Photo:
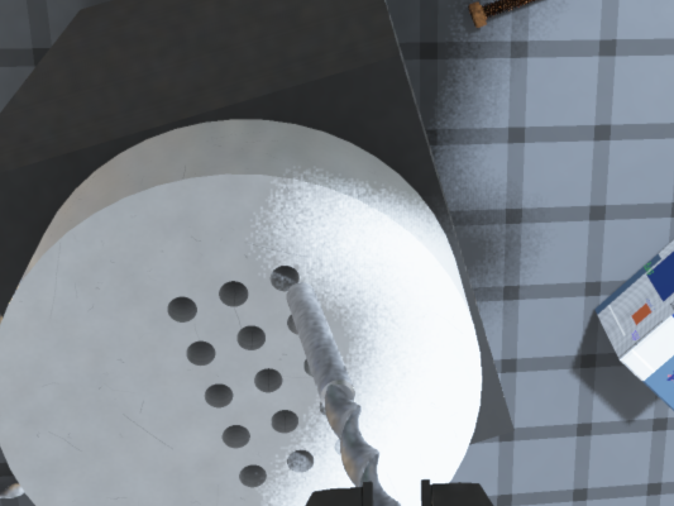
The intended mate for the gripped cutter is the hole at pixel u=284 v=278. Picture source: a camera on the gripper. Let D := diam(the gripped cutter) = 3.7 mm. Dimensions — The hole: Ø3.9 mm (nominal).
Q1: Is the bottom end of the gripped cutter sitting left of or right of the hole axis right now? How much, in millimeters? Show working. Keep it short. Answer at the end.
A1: Leading end at (300, 294), hole at (284, 278)
Gap along the axis ≈ 10.5 mm
Pushed straight in, it lands at (300, 259)
Its miss has a component of 15.4 px right
Scale that way ≈ 7.45 px/mm
Offset = 15.4 / 7.45 = 2.1 mm
So: right, 2.1 mm
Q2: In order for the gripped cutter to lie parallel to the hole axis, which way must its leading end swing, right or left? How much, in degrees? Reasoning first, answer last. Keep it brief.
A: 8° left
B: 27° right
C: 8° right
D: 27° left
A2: Leading end at (300, 294)
30 mm back along its center line: (340, 403)
If it were straight, that would be at (299, 427)
The difference has a component of 40.8 px right
At about 9.74 px/mm, that's 40.8 / 9.74 = 4.2 mm
Its tail end leans asin(4.2 / 30) = 8° that way, so its leading end points left
So: C
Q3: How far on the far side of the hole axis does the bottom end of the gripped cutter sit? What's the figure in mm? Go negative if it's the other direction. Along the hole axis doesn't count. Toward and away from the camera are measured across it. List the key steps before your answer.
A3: Leading end at (300, 294), hole at (284, 278)
Gap along the axis ≈ 10.5 mm
Pushed straight in, it lands at (300, 259)
Its miss has a component of 19.1 px toward the camera
Scale that way ≈ 6.63 px/mm
Offset = 19.1 / 6.63 = 2.9 mm
So: -2.9
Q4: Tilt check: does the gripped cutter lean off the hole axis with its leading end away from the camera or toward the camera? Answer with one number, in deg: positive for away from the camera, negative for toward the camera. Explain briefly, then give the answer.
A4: Leading end at (300, 294)
30 mm back along its center line: (340, 403)
If it were straight, that would be at (299, 427)
The difference has a component of 21.1 px toward the camera
At about 8.27 px/mm, that's 21.1 / 8.27 = 2.6 mm
Its tail end leans asin(2.6 / 30) = 5° that way, so its leading end points away from the camera
So: +5
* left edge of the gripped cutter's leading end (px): (285, 295)
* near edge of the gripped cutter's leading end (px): (300, 281)
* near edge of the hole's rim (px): (285, 265)
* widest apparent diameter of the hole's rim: 29 px
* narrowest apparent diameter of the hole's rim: 26 px
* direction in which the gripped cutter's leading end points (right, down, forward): [-0.30, -0.28, 0.91]
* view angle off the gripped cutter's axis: 24°
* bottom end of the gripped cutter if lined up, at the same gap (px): (283, 314)
